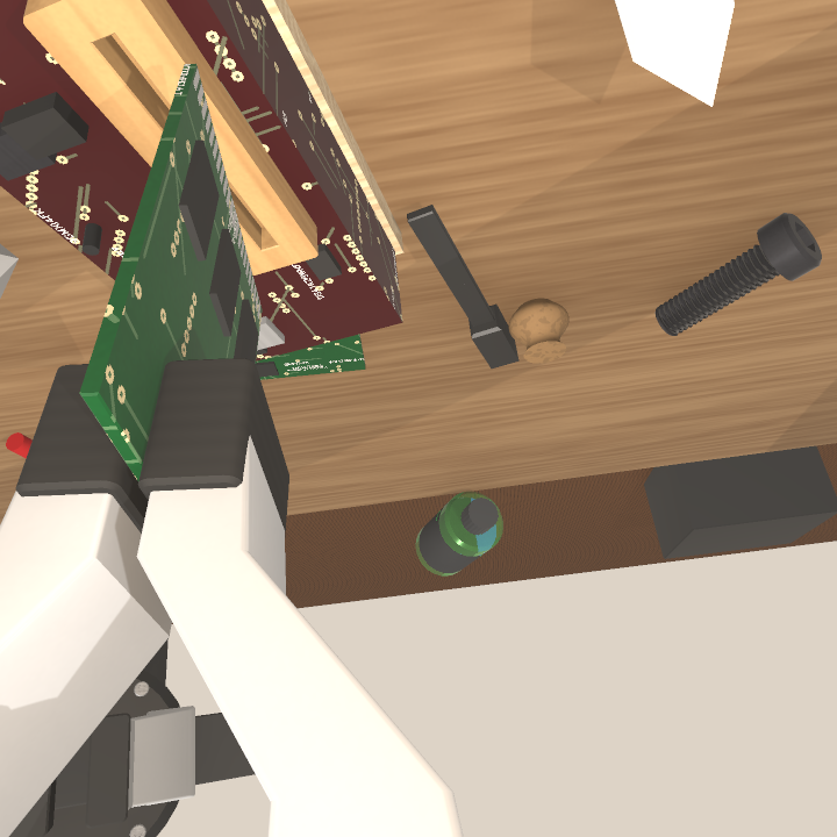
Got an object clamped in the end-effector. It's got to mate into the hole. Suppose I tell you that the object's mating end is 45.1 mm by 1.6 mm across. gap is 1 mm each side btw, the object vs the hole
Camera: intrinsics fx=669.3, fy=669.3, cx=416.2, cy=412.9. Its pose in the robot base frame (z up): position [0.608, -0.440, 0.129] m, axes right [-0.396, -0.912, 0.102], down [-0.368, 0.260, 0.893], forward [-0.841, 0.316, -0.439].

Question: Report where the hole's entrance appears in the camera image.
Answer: [201, 163]
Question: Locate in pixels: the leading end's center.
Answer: [230, 207]
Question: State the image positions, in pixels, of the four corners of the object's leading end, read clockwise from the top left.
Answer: [185, 65], [197, 65], [261, 307], [253, 308]
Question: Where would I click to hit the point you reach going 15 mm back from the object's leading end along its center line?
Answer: [217, 271]
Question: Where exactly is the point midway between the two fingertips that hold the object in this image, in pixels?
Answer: [188, 427]
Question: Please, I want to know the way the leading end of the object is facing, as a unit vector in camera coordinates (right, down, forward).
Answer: [-0.05, -0.81, 0.59]
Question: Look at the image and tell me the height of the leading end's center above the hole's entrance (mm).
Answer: 12.0
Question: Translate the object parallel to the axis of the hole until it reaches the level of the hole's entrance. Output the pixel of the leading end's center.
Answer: [231, 152]
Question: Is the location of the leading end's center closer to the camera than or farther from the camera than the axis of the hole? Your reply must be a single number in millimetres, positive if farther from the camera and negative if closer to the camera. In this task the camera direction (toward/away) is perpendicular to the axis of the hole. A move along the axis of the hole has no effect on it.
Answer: -3.1
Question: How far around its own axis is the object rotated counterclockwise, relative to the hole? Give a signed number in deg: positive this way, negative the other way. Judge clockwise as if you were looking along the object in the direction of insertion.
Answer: -17.7
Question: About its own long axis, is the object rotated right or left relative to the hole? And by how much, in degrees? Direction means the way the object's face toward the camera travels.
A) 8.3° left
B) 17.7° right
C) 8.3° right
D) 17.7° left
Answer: B
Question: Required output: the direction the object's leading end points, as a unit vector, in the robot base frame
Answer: [-0.18, 0.02, -0.98]
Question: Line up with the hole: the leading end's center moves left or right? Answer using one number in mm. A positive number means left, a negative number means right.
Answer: 4.7
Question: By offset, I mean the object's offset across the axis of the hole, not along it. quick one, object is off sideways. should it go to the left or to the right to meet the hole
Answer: to the left
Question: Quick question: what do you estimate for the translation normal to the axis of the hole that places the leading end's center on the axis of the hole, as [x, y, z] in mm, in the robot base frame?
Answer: [0.6, 5.6, 0.0]
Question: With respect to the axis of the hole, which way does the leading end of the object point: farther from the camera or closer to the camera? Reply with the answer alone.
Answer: farther
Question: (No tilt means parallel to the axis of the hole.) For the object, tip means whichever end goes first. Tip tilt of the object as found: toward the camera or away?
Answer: As found, the tip is tilted 8.8° away from the camera.
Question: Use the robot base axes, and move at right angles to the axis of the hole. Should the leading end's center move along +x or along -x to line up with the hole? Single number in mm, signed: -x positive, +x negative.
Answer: -0.6
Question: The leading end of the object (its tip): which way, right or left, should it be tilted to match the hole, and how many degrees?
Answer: Left, 5.8°
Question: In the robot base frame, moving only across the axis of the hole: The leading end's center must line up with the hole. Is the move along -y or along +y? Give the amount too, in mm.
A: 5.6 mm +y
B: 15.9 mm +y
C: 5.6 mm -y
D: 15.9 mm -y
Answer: A
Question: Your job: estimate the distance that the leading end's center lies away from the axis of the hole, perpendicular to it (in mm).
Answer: 5.6
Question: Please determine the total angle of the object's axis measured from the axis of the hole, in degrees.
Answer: 10.6
